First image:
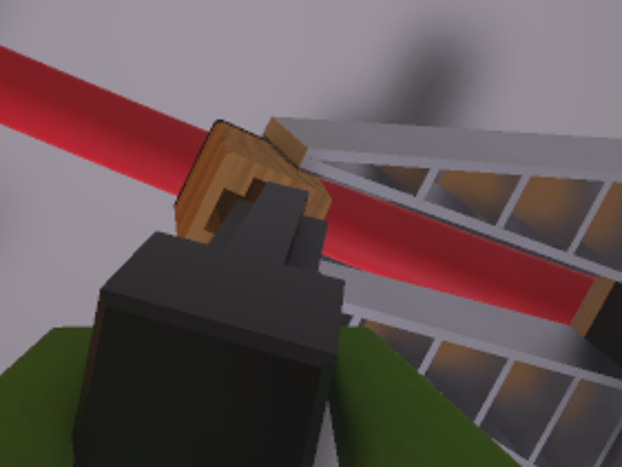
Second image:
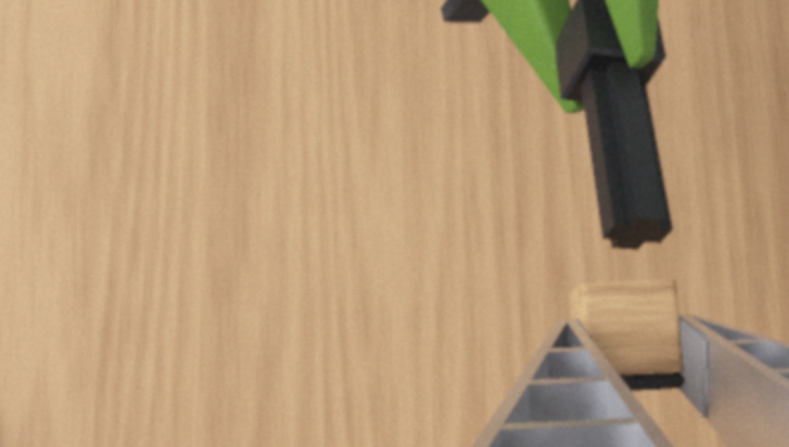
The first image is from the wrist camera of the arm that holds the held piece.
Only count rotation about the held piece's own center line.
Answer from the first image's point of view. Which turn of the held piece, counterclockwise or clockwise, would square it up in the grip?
counterclockwise
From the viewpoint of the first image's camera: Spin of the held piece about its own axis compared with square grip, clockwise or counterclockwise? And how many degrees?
clockwise, 11°
